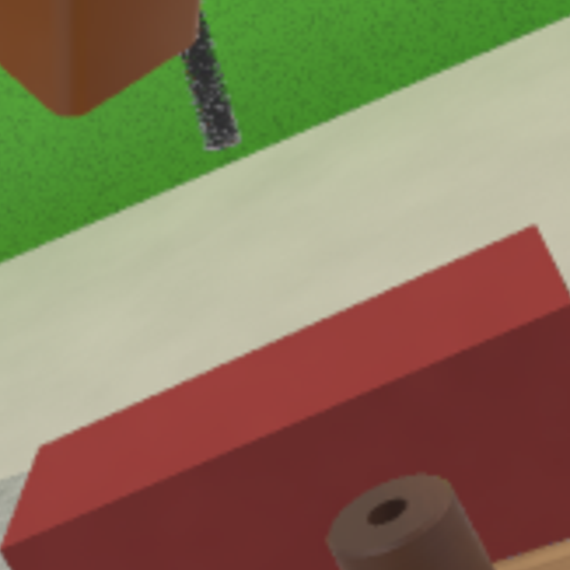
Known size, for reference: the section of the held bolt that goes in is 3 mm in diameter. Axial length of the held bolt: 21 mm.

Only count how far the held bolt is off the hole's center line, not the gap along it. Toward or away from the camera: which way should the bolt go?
Away from the camera
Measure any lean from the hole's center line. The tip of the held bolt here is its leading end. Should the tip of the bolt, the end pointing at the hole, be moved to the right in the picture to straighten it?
Yes
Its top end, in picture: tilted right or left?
right
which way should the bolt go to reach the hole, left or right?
left
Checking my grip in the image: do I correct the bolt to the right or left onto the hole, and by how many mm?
Left, 2.3 mm
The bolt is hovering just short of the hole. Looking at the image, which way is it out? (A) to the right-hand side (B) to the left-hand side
A
